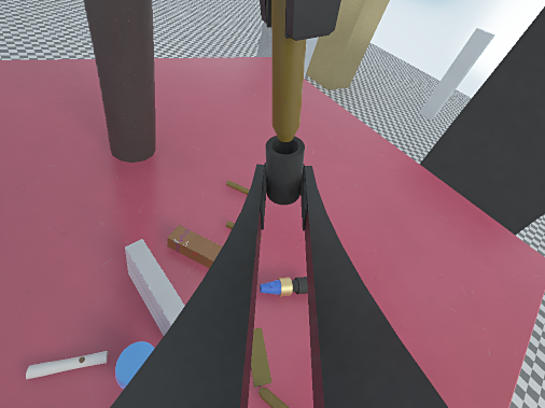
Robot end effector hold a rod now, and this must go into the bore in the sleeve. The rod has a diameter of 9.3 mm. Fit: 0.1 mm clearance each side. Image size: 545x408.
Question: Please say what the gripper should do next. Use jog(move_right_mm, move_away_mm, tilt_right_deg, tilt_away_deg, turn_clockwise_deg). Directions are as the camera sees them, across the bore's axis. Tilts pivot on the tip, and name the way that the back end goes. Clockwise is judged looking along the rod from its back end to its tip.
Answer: jog(0.0, 0.0, 0, 0, 0)

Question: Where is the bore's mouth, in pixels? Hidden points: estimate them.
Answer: [285, 145]

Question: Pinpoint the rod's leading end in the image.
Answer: [285, 137]

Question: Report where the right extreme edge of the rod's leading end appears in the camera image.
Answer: [292, 137]

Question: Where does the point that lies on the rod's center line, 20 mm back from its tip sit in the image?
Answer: [287, 83]

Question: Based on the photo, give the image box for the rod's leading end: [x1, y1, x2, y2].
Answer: [278, 133, 292, 142]

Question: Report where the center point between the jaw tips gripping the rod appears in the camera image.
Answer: [296, 29]

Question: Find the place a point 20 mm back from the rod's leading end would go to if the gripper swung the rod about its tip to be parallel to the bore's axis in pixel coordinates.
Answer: [287, 83]

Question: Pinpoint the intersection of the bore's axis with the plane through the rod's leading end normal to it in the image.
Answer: [285, 137]

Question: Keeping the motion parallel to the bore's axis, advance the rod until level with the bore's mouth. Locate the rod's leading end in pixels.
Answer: [285, 145]

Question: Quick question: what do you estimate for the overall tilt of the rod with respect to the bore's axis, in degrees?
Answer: 0
